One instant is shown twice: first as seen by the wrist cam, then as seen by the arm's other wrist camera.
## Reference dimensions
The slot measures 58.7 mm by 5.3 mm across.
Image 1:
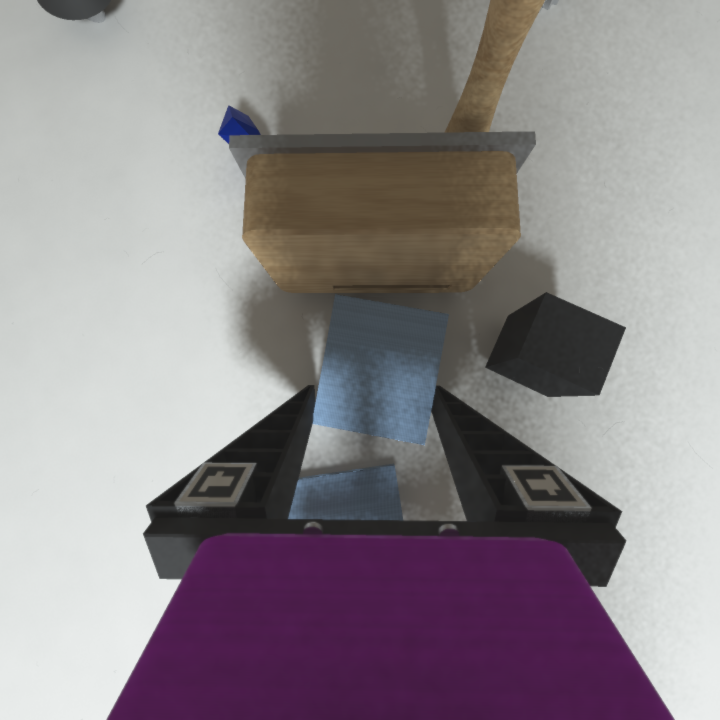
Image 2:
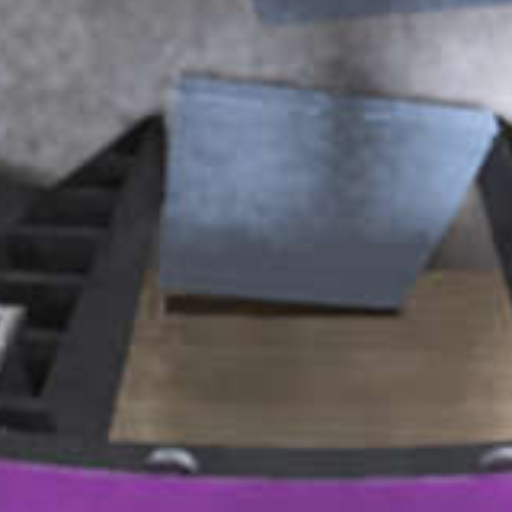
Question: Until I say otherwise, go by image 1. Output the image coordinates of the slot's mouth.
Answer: (391, 287)
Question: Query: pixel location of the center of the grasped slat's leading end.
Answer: (391, 304)
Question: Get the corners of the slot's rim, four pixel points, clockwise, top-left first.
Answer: (333, 285), (450, 285), (447, 289), (334, 289)
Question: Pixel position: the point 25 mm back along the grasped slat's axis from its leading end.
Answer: (382, 353)
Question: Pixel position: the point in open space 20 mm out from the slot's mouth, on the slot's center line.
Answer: (391, 325)
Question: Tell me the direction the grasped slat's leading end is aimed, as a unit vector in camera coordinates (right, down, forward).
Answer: [0.18, -0.98, -0.01]
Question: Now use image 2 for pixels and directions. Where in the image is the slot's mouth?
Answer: (282, 305)
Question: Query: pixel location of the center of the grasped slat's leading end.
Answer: (281, 291)
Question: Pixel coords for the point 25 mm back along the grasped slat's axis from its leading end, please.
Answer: (300, 234)
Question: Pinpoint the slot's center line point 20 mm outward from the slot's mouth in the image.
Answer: (280, 274)
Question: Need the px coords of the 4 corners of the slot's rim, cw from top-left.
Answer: (164, 292), (401, 295), (402, 314), (162, 312)
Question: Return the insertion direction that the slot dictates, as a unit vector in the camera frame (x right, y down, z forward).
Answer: [0.02, 0.62, 0.78]
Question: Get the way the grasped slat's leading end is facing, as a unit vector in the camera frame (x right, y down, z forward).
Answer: [-0.16, 0.71, 0.68]
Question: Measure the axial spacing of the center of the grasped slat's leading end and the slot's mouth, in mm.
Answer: 9
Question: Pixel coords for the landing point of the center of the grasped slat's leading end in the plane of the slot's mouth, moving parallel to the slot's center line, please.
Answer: (282, 305)
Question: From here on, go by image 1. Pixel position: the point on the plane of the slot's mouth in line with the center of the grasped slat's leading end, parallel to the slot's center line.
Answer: (391, 287)
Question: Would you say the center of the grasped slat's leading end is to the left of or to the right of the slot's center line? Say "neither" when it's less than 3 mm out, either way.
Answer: neither
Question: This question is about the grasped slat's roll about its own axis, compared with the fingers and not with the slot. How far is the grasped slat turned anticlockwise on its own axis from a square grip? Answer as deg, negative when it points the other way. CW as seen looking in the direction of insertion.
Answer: 1
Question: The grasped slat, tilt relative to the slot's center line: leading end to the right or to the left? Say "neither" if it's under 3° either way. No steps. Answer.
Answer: Right
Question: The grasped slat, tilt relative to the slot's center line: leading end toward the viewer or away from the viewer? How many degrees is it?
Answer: 7° toward
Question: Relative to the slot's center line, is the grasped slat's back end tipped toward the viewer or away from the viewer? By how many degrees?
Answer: 7° away
